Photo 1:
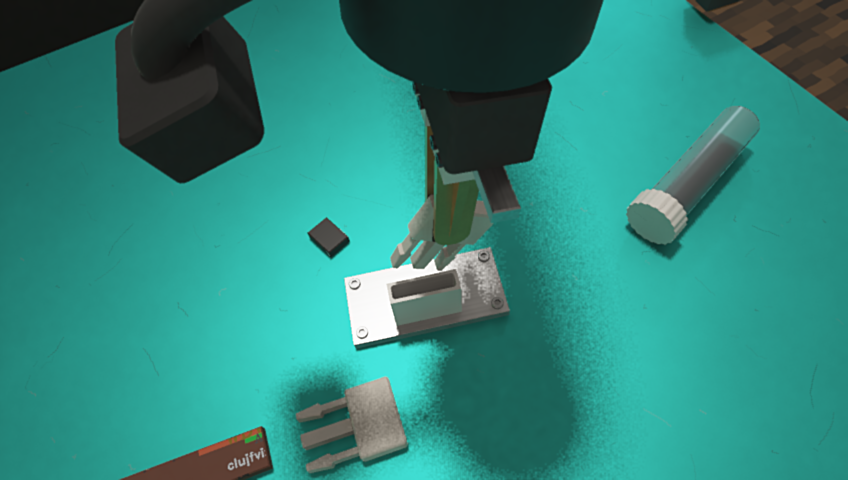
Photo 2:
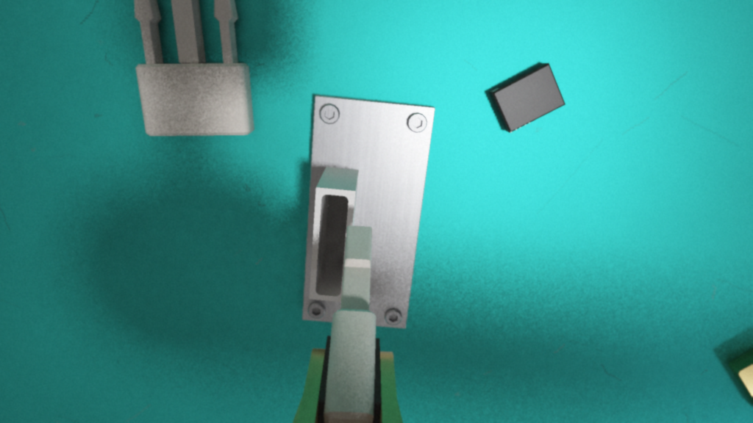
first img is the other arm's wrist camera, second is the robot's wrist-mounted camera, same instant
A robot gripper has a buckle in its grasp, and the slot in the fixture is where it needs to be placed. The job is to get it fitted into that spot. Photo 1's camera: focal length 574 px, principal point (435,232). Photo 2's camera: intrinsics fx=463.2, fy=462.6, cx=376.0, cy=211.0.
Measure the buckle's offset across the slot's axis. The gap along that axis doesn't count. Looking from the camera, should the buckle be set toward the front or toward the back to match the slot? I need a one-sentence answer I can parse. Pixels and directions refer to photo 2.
It should be set toward the back.
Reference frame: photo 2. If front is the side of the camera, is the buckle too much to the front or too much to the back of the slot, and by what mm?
Too much to the front, 1.9 mm.
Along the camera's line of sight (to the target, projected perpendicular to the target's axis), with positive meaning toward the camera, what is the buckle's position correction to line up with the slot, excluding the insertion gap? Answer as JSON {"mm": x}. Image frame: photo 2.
{"mm": -1.9}
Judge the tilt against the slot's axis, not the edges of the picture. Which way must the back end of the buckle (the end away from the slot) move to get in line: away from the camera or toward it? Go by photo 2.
Toward it
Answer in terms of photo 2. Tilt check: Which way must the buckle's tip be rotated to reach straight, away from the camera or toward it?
The tip must be rotated 32° away from the camera.
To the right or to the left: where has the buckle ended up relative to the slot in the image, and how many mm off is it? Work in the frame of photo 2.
To the right, 8.2 mm
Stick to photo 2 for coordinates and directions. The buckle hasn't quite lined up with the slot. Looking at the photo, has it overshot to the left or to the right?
It has overshot to the right.
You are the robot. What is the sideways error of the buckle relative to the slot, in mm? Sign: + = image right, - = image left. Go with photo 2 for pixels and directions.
+8.2 mm
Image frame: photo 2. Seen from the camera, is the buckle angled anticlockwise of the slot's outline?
Yes
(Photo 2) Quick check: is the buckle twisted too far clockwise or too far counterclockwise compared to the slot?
counterclockwise
